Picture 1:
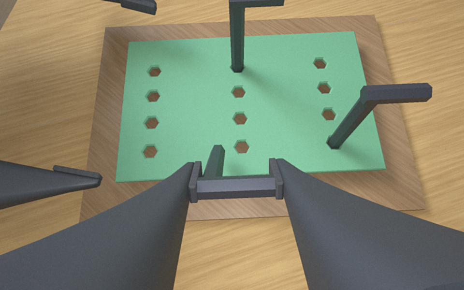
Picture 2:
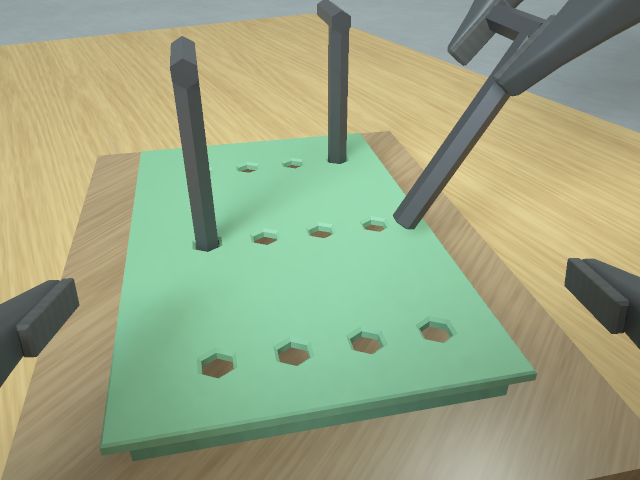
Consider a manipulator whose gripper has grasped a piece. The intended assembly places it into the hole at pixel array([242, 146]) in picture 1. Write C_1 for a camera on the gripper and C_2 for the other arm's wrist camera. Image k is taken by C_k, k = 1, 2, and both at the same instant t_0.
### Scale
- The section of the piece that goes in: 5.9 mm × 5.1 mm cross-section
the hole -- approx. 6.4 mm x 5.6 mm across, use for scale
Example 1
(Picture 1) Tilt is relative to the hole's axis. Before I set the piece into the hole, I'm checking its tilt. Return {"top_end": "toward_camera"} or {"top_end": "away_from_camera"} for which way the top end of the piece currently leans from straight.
{"top_end": "toward_camera"}
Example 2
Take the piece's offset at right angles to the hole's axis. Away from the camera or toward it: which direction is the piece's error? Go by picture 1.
Toward the camera.
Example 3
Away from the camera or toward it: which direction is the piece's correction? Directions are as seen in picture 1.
Away from the camera.
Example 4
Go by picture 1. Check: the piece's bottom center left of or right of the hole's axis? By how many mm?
10.3 mm left
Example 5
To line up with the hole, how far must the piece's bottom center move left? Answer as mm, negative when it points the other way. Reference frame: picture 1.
-10.3
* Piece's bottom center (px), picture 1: (218, 150)
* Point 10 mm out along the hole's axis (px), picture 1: (242, 138)
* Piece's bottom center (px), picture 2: (402, 223)
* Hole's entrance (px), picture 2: (374, 223)
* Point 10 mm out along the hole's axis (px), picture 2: (376, 187)
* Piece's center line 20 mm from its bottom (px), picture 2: (454, 150)
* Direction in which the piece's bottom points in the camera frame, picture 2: [-0.51, 0.78, 0.37]
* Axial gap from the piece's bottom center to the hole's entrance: 5.5 mm
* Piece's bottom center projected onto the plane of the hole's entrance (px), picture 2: (400, 243)
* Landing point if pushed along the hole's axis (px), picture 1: (219, 155)
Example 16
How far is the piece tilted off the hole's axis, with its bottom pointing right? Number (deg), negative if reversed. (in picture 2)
-29
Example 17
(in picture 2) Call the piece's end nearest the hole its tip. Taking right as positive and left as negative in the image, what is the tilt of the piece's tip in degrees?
-29°
